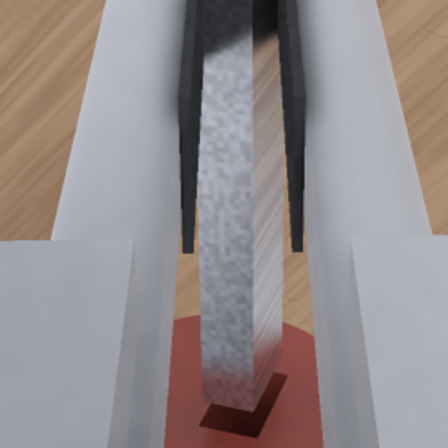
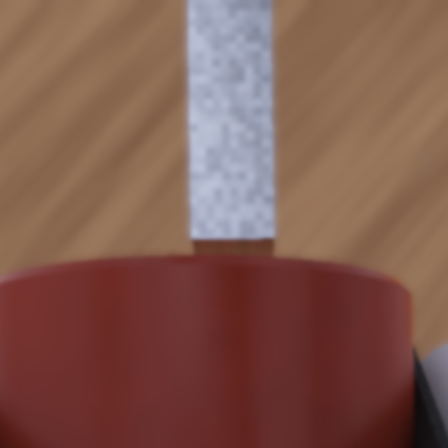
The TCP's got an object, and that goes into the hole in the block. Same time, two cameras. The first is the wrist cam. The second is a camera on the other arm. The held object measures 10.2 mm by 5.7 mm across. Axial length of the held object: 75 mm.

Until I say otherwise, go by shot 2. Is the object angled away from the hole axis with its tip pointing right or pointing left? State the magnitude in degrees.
0 deg
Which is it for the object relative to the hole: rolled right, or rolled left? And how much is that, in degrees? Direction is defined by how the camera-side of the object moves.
0 deg
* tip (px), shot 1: (243,377)
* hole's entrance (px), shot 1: (244,399)
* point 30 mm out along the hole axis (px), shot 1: (243,162)
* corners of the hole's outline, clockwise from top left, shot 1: (232,363), (288,375), (257,438), (198,426)
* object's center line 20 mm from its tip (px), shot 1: (242,221)
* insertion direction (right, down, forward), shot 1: [-0.02, 0.91, 0.42]
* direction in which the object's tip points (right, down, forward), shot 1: [-0.02, 0.91, 0.42]
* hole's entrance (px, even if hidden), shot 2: (238,288)
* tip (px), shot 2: (233,251)
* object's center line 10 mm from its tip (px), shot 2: (231,112)
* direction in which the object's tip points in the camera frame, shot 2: [0.02, 1.00, -0.02]
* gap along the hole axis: 2.7 mm
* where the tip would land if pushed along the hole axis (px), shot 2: (234,289)
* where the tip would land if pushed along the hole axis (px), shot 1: (243,397)
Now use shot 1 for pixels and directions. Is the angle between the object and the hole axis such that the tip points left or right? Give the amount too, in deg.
0 deg
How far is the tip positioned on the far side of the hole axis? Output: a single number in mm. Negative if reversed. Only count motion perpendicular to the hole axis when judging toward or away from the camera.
+0.4
